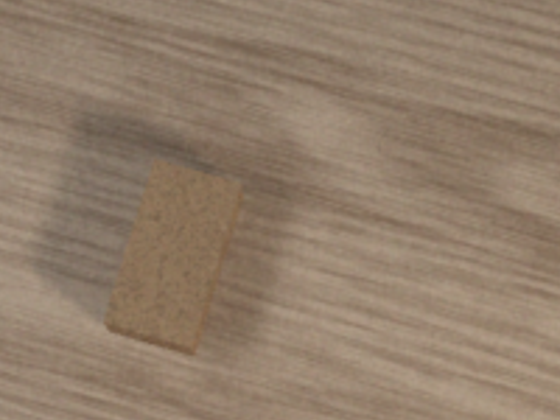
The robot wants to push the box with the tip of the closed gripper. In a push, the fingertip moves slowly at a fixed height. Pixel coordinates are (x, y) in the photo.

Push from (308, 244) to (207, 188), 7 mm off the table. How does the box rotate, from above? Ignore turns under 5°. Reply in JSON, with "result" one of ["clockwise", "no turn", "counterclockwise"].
{"result": "counterclockwise"}
